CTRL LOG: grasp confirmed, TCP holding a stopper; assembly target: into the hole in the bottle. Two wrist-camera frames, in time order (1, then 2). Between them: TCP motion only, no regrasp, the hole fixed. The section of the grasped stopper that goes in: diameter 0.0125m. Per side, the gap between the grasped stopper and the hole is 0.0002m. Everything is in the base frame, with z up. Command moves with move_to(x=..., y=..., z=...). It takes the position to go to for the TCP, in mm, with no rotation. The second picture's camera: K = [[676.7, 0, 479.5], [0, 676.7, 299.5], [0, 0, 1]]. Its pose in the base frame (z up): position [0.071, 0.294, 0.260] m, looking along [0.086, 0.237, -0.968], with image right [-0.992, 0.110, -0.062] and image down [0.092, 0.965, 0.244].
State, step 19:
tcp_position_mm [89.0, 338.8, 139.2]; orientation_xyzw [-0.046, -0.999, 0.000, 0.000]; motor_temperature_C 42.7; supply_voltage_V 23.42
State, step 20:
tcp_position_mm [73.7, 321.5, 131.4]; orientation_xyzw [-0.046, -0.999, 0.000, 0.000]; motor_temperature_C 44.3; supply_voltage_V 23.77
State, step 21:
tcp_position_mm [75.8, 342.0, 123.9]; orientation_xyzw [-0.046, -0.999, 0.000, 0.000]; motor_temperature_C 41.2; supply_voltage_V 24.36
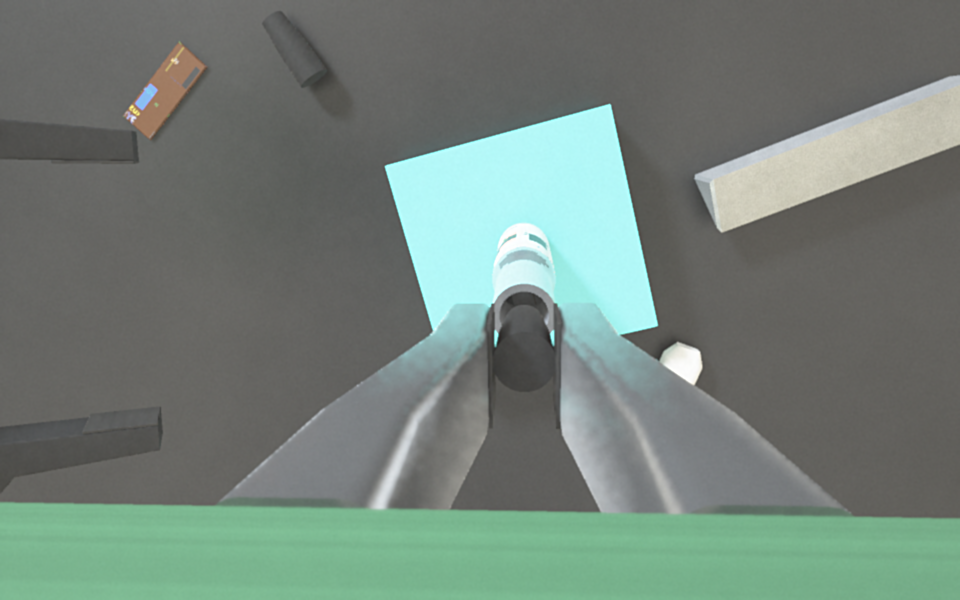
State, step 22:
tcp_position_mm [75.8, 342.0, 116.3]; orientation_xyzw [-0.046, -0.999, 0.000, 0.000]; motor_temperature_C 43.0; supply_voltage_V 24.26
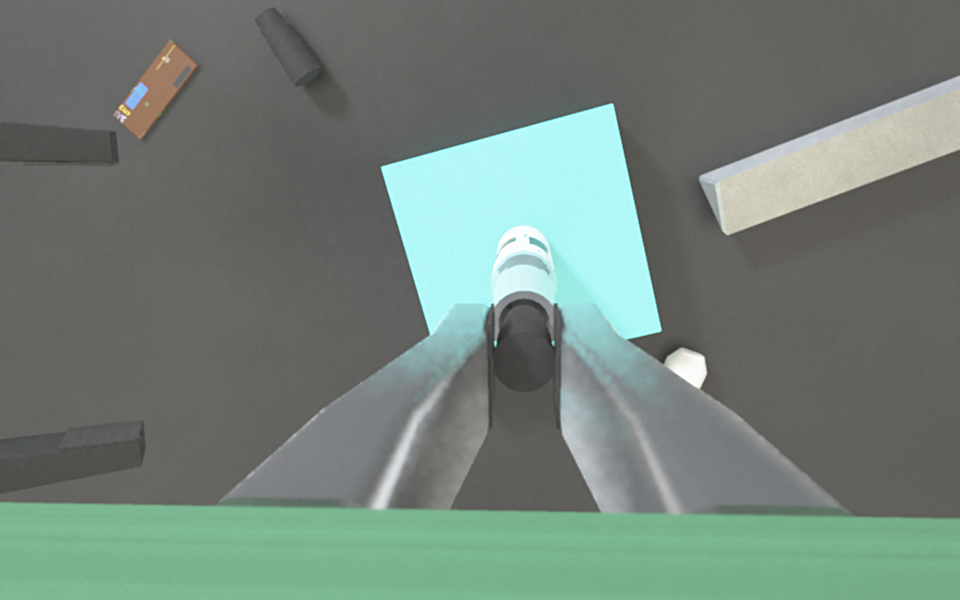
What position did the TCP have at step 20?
[73.7, 321.5, 131.4]
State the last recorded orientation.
[-0.046, -0.999, 0.000, 0.000]
